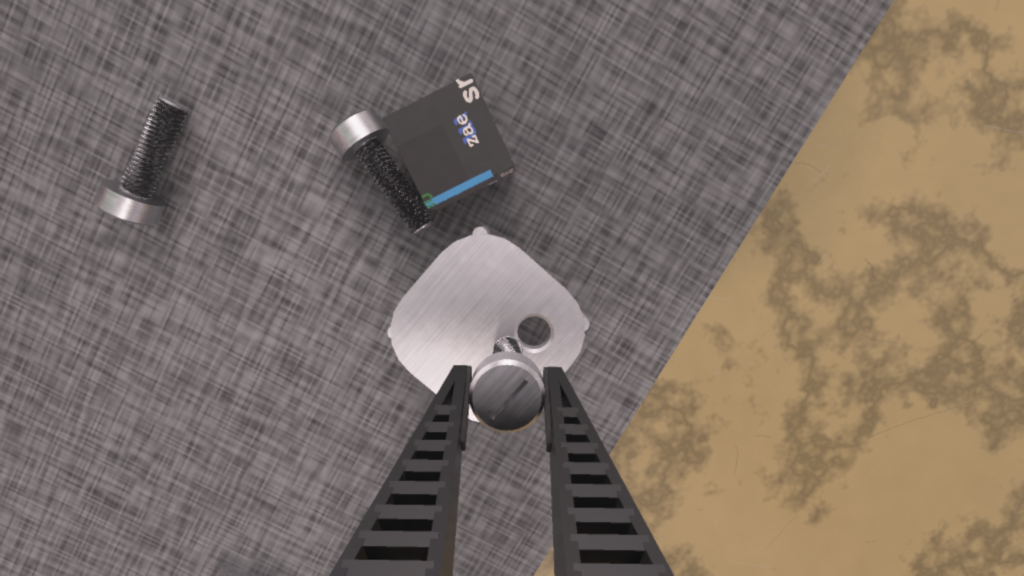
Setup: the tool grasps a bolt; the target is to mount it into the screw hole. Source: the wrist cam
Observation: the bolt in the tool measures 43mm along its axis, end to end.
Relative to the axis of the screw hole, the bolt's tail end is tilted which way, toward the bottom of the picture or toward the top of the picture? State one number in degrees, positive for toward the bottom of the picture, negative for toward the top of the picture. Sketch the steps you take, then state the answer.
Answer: Leading end at x=507, y=350
30 mm back along its center line: x=507, y=380
If it were straight, that would be at x=507, y=380
The difference has a component of 0.4 px toward the top of the picture
At about 3.53 px/mm, that's 0.4 / 3.53 = 0.1 mm
Its tail end leans asin(0.1 / 30) = 0° that way
So: 0
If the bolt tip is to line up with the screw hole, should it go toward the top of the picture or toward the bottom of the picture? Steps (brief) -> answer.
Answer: Leading end at x=507, y=350, screw hole at x=534, y=333
Gap along the axis ≈ 2.1 mm
Pushed straight in, it lands at x=507, y=348
Its miss has a component of 15.0 px toward the bottom of the picture
Scale that way ≈ 2.89 px/mm
Offset = 15.0 / 2.89 = 5.2 mm
So: up
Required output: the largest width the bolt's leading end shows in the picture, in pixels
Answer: 29 px
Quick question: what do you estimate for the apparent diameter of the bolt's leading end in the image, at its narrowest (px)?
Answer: 28 px
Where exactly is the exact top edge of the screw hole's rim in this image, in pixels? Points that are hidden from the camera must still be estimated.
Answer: x=534, y=316
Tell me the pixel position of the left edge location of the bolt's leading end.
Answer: x=493, y=350
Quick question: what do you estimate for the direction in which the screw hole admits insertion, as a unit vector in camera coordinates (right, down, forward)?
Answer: [0.00, -0.15, 0.99]
